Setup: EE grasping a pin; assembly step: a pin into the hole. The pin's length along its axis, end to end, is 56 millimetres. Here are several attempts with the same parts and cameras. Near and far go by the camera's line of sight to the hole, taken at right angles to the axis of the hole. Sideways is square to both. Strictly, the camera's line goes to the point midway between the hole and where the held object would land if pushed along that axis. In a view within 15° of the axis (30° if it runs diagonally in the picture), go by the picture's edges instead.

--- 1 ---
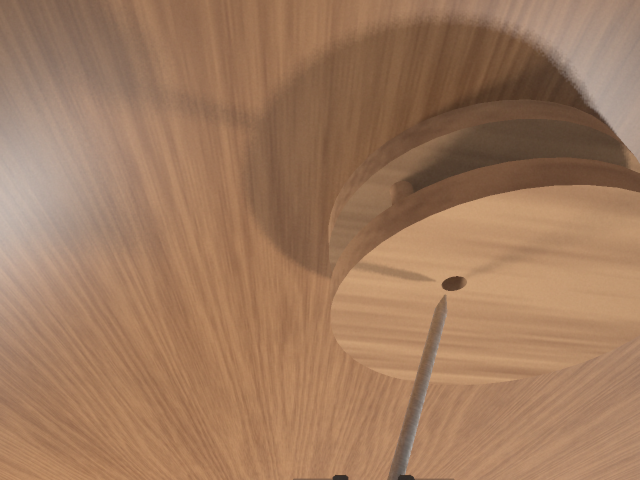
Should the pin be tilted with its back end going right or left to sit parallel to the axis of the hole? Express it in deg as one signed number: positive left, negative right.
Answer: -24
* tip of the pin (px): (445, 294)
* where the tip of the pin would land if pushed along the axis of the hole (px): (442, 284)
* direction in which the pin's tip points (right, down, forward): [0.38, -0.78, 0.50]

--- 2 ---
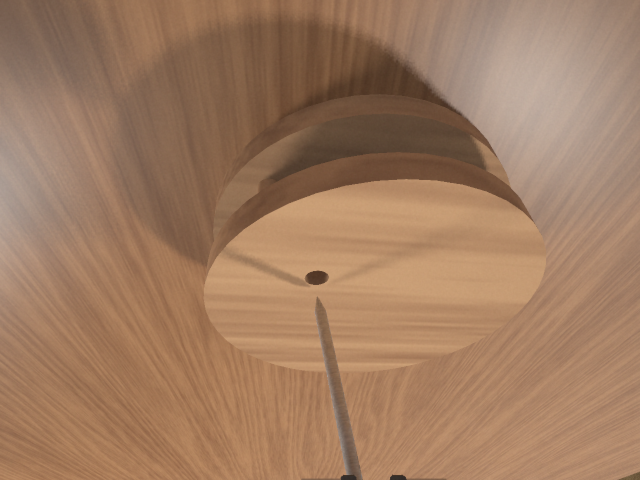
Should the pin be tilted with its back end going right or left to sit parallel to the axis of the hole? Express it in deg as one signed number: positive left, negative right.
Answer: 6
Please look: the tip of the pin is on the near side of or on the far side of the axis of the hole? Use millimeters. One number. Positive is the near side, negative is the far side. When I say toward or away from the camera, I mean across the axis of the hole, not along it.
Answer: -4
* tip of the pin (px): (317, 297)
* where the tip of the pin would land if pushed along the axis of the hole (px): (316, 289)
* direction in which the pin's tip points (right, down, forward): [-0.18, -0.75, 0.64]

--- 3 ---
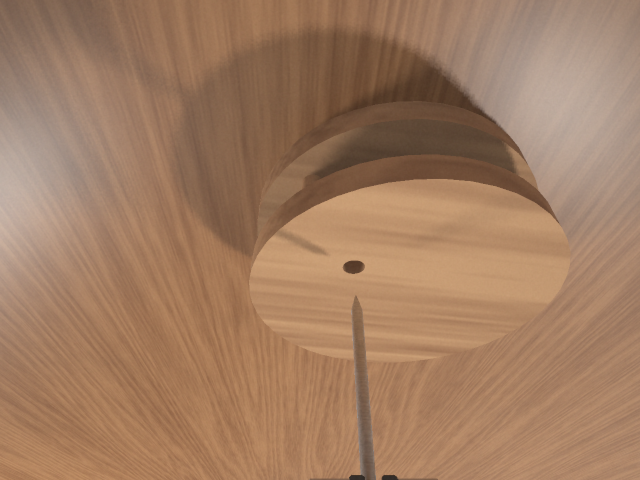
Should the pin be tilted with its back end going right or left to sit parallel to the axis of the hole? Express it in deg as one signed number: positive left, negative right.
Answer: 0
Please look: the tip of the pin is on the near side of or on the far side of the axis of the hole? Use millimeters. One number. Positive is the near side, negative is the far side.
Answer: 0
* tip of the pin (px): (355, 295)
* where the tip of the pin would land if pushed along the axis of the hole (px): (353, 267)
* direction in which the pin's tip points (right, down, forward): [0.00, -0.75, 0.66]

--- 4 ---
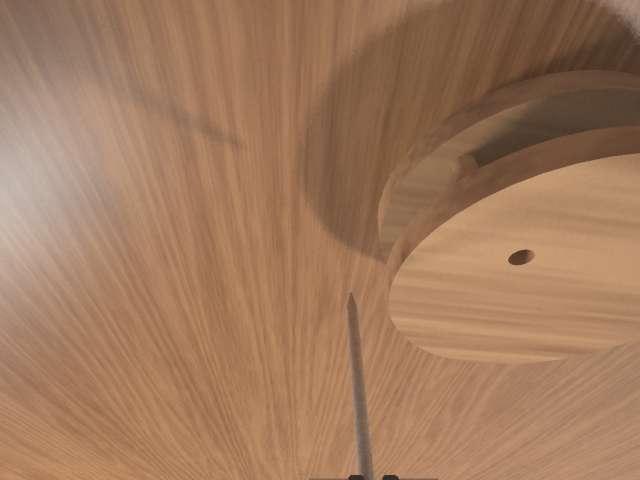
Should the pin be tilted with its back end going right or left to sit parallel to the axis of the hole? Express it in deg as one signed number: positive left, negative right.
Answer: 1
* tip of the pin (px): (350, 292)
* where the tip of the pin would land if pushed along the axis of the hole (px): (350, 281)
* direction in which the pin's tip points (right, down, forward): [-0.02, -0.77, 0.63]

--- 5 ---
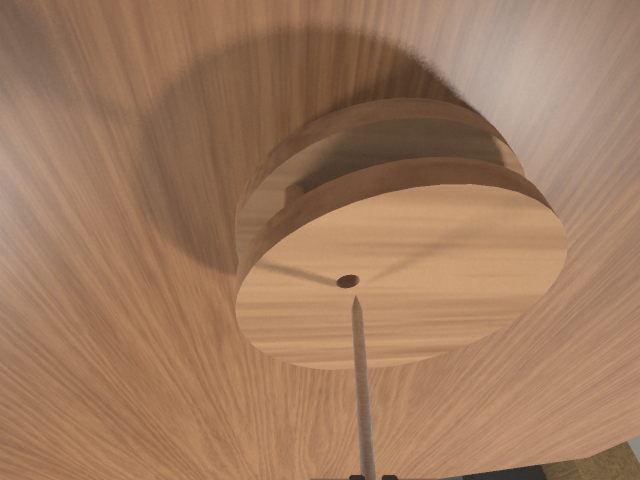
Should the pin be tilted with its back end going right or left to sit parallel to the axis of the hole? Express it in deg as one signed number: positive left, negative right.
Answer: -7
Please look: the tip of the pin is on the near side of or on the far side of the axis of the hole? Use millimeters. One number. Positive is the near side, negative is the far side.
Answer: -3
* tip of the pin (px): (355, 295)
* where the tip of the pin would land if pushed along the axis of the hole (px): (354, 288)
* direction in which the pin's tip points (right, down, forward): [0.00, -0.75, 0.66]

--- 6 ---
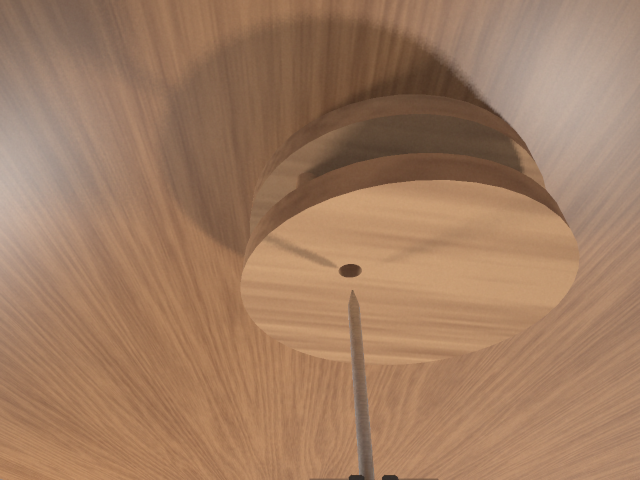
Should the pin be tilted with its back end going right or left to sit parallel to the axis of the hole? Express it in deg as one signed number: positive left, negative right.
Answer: 1
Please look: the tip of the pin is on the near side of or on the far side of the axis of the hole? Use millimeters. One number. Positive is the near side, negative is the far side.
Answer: -1
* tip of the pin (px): (352, 290)
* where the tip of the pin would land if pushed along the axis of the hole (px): (351, 273)
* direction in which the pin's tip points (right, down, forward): [-0.02, -0.79, 0.61]

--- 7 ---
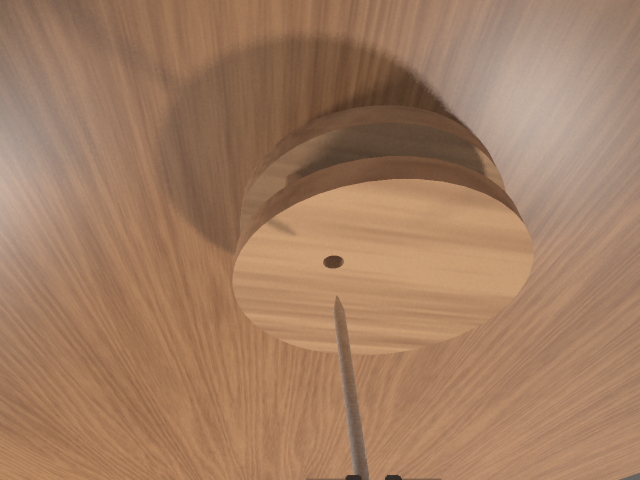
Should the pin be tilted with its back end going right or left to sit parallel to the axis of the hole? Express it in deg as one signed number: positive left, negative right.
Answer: 3
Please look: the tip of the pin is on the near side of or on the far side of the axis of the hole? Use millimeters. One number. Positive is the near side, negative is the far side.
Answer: 3
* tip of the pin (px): (336, 296)
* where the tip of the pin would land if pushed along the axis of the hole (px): (334, 253)
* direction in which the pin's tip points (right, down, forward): [-0.09, -0.75, 0.65]

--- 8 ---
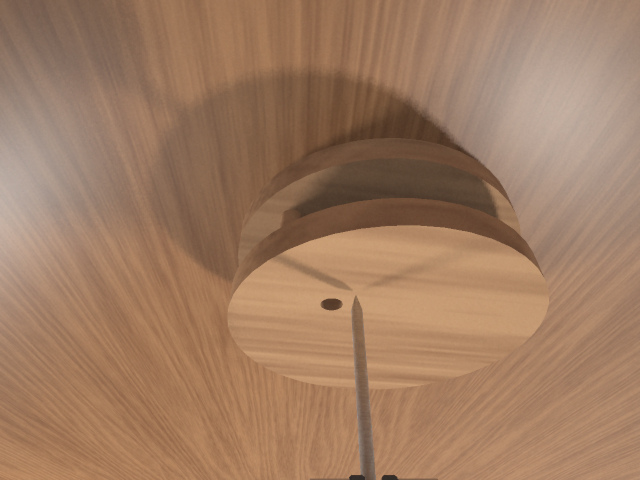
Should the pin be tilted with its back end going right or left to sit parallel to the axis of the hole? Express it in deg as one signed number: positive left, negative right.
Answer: 0
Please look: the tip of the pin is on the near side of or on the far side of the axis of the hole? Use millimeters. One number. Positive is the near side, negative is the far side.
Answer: 5
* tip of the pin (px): (355, 295)
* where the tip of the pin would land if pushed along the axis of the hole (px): (355, 291)
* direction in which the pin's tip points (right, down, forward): [0.00, -0.75, 0.66]
